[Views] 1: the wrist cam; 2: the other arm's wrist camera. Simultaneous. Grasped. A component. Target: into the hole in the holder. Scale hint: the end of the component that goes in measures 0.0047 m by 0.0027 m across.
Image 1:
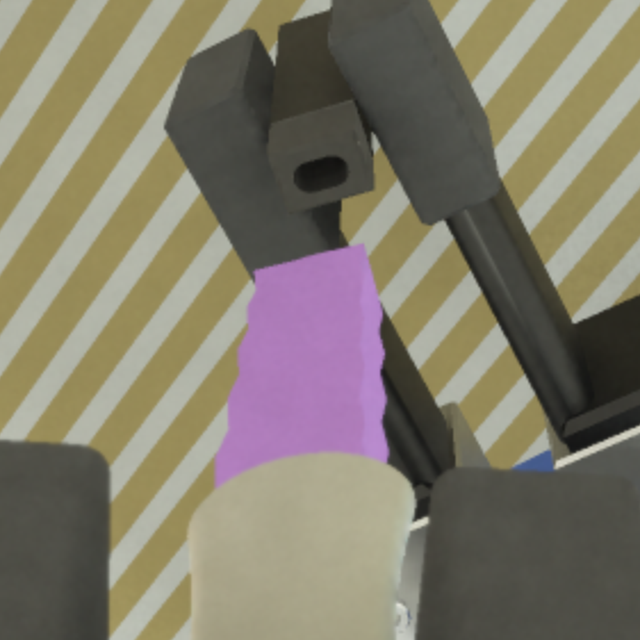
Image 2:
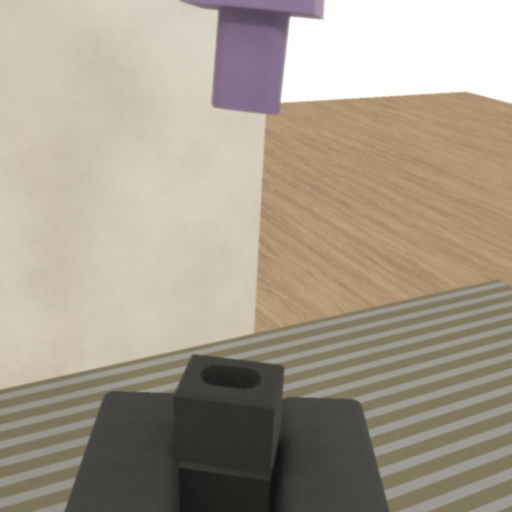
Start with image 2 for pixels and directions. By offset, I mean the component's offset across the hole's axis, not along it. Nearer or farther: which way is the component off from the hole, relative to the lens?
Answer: Farther

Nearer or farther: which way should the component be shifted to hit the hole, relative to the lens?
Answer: Nearer

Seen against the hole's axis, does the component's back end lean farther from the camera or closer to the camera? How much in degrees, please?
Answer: farther, 9°

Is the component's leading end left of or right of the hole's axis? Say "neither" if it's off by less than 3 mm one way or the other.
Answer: neither

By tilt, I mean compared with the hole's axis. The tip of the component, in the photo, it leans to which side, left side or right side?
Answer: left

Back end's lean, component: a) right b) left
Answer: a
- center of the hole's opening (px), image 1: x=321, y=174
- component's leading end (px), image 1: x=320, y=269
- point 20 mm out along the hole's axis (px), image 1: x=319, y=276
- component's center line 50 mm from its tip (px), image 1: x=298, y=551
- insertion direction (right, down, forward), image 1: [0.00, -0.48, 0.88]
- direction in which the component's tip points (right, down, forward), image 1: [0.01, -0.32, 0.95]
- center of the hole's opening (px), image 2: x=230, y=376
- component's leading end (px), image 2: x=245, y=110
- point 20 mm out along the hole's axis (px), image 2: x=235, y=130
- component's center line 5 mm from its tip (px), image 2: x=253, y=29
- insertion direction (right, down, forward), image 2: [-0.03, 0.86, 0.52]
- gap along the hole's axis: 21 mm
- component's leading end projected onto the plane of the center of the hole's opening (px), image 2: x=238, y=370
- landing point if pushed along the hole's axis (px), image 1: x=322, y=162
